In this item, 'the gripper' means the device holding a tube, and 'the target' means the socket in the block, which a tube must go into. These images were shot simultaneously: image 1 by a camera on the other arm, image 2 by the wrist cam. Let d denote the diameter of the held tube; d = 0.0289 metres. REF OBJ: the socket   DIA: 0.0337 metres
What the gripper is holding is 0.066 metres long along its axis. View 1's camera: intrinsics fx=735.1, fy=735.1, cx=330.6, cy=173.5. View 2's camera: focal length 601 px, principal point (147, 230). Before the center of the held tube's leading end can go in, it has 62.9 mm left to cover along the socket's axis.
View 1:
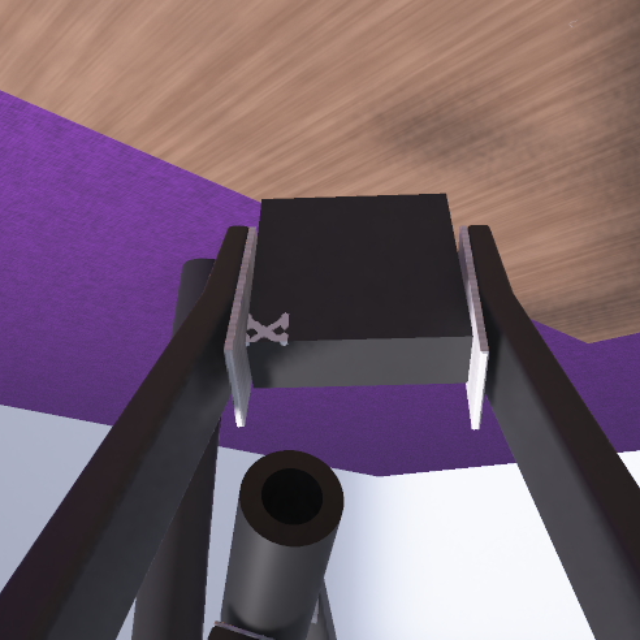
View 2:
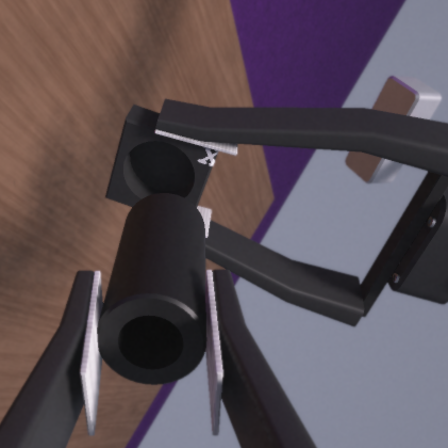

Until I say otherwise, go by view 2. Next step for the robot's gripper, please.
Swing the tube's tail end 5° left and 12° farther from the camera, pivoting on its tip. Move the tube 10.4 mm left and 18.6 mm farther from the camera. Then guide it straight in.
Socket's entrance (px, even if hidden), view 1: (352, 308)
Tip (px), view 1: (292, 495)
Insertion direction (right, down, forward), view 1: [-0.04, -0.78, -0.62]
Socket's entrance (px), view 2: (158, 174)
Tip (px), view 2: (164, 230)
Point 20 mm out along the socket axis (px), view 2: (149, 197)
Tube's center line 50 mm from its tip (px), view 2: (155, 307)
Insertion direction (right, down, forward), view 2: [0.22, -0.57, 0.79]
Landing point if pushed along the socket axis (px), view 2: (193, 149)
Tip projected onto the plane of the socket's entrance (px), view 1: (271, 349)

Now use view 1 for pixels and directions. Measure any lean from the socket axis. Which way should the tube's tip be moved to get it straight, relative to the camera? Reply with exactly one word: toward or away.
toward

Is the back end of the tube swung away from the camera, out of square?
No

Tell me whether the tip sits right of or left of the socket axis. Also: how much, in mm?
Left, 19.1 mm

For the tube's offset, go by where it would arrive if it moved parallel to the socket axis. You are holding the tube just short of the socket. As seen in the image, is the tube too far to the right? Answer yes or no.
No
